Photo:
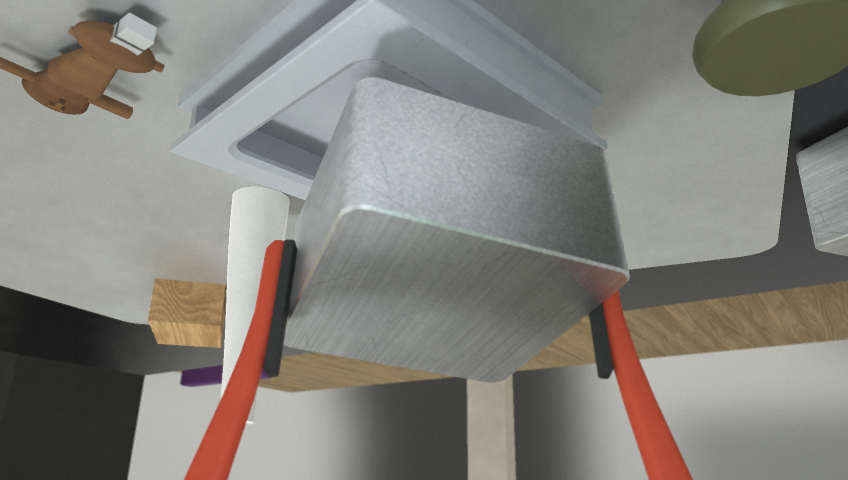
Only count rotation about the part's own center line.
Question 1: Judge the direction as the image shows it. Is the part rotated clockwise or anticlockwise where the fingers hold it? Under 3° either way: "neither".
Clockwise
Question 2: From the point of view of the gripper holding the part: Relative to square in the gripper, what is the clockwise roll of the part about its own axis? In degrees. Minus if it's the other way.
23
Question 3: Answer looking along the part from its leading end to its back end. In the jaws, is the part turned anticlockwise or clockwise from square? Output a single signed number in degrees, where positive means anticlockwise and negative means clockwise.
23
